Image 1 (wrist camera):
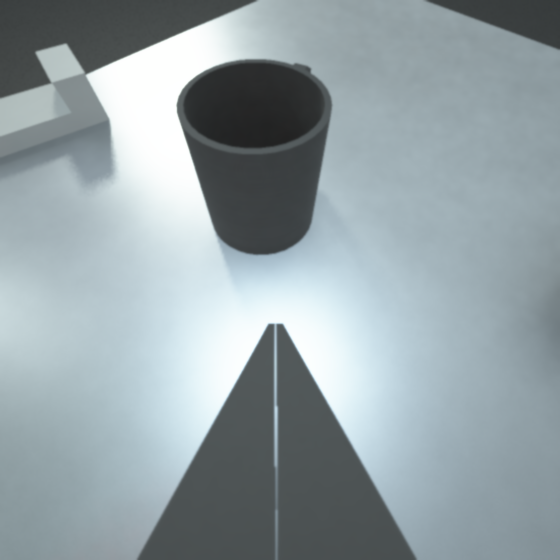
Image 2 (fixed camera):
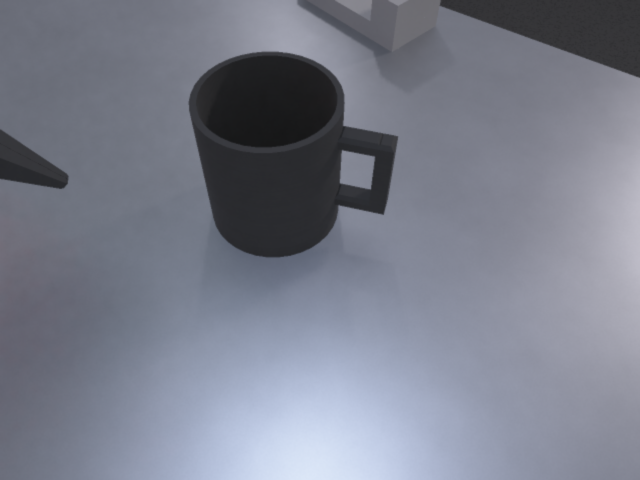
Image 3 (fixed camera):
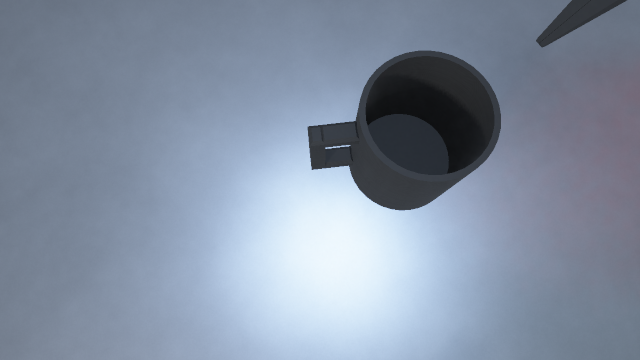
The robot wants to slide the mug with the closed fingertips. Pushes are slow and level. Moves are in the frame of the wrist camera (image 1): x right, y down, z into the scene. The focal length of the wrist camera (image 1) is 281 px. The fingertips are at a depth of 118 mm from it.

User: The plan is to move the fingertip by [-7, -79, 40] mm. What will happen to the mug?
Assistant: It slides along with almost no turn.
